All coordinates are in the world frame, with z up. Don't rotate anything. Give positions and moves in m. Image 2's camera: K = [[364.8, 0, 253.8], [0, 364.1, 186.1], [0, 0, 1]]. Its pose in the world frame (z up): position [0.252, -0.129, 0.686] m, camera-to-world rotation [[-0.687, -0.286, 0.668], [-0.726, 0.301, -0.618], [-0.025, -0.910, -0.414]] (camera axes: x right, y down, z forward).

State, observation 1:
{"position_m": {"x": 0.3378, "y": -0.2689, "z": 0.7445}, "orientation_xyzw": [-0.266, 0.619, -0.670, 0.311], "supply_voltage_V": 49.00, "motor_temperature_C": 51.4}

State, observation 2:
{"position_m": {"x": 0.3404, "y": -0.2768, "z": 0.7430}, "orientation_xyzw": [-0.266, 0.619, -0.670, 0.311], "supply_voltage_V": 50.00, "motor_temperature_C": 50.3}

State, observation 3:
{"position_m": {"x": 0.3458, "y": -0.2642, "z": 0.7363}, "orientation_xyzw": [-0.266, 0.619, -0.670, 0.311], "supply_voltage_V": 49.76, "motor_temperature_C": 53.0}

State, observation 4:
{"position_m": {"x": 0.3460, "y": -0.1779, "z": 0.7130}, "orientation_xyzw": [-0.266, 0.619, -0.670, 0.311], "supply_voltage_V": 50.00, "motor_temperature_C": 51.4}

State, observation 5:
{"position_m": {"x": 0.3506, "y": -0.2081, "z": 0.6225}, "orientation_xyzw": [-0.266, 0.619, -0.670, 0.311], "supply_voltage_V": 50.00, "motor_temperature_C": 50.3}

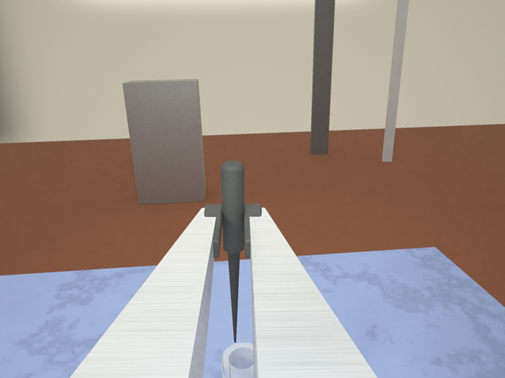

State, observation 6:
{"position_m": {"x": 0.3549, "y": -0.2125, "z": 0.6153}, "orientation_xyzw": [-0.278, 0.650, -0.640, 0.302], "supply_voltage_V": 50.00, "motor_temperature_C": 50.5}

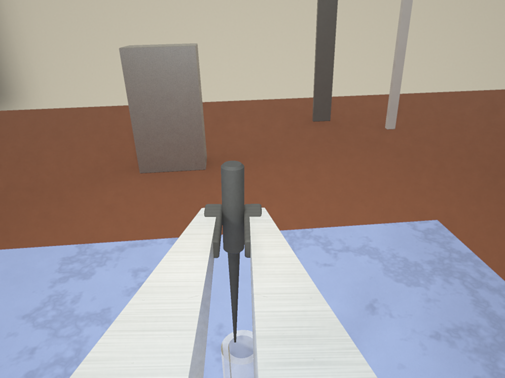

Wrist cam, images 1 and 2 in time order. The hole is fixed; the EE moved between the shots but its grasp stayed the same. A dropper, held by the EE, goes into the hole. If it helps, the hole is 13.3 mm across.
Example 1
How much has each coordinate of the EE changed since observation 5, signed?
{"x": 0.0043, "y": -0.0044, "z": -0.0072}
